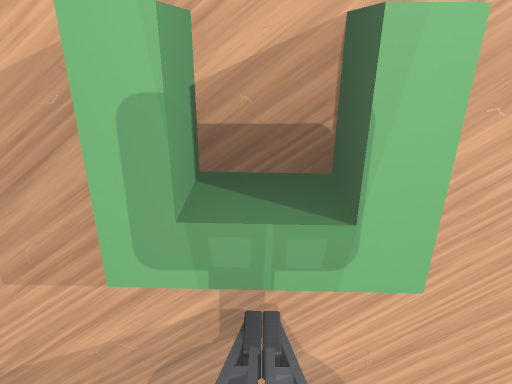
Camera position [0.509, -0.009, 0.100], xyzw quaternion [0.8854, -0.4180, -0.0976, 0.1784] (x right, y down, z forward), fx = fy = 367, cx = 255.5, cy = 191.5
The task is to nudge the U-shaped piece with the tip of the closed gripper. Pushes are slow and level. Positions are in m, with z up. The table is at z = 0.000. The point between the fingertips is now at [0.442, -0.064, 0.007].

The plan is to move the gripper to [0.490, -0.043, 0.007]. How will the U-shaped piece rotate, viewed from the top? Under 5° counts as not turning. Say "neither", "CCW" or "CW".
CCW

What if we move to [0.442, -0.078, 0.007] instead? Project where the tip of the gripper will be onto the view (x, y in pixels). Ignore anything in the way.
[294, 344]
